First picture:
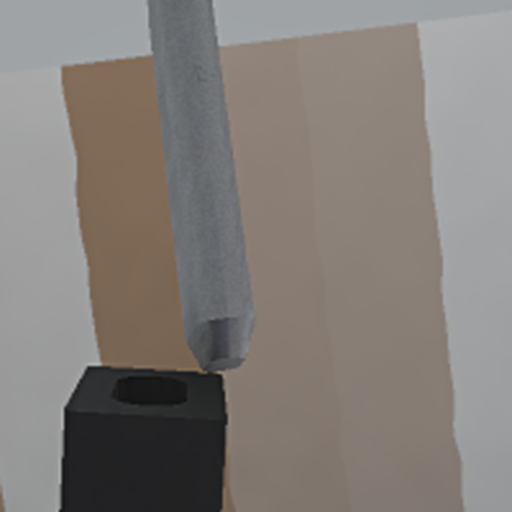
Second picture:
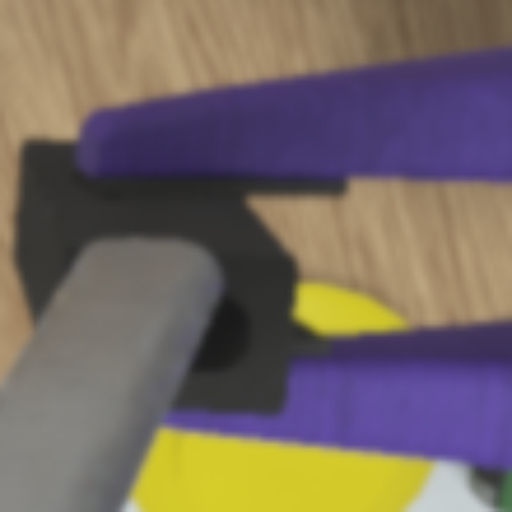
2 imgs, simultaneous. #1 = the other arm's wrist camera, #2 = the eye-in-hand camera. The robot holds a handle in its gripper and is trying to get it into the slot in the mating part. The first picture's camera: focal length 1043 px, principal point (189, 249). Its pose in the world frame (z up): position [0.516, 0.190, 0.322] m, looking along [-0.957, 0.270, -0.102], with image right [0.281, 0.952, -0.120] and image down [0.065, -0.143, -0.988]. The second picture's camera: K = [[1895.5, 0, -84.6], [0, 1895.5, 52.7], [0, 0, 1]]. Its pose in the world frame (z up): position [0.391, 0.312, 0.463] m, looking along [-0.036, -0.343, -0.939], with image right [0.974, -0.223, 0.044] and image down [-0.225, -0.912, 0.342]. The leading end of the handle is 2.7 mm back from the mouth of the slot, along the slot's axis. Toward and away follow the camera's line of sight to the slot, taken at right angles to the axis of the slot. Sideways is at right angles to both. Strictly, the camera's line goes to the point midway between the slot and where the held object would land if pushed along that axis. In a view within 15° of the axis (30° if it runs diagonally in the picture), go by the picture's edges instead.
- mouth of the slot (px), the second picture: (177, 331)
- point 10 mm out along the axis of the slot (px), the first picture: (155, 302)
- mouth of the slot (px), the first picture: (150, 390)
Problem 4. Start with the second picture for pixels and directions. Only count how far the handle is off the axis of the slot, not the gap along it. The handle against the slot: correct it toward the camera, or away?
away
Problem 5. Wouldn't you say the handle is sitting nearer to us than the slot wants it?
Yes
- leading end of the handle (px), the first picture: (223, 365)
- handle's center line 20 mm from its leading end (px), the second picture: (109, 350)
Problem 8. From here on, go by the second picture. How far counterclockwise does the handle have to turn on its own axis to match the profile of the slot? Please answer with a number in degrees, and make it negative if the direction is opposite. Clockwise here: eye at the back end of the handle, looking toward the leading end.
-8
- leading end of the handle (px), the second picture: (157, 259)
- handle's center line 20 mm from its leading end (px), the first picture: (203, 201)
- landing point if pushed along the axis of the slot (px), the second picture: (153, 251)
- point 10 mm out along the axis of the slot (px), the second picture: (194, 364)
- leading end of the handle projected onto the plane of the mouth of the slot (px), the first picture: (222, 388)
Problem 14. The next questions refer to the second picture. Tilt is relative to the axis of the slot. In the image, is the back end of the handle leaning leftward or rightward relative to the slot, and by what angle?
Leftward, 23°
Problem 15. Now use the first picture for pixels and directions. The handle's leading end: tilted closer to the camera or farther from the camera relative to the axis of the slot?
closer
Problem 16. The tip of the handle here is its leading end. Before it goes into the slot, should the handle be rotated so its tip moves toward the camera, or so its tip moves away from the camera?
It should be rotated so its tip moves away from the camera.
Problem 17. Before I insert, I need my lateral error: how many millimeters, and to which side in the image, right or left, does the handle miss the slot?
8 mm, right
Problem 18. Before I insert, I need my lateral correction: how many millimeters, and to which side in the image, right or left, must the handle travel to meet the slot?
8 mm, left
